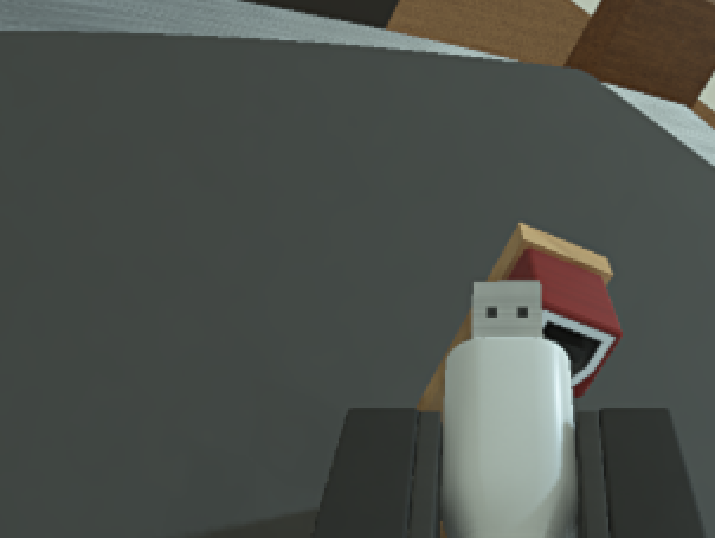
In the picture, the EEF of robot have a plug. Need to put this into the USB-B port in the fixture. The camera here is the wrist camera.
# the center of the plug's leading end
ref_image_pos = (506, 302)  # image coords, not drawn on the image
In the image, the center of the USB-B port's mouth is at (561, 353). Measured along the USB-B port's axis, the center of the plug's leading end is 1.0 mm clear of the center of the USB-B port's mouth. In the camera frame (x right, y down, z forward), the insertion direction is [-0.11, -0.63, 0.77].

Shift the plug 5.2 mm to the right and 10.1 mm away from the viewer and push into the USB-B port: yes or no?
No. Tilt the plug's rear end 8° to the right and 9° toward the viewer, pivoting on its tip. Twist it 28° clockwise, as seen from its rear end. Then make that move, and slide it straight in.
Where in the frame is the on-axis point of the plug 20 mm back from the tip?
(508, 427)
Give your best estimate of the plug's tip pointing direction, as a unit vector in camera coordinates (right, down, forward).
[-0.01, -0.76, 0.65]
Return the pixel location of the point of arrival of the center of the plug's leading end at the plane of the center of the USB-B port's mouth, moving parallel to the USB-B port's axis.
(505, 298)
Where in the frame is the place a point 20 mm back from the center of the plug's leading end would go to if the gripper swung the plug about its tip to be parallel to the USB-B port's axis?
(527, 402)
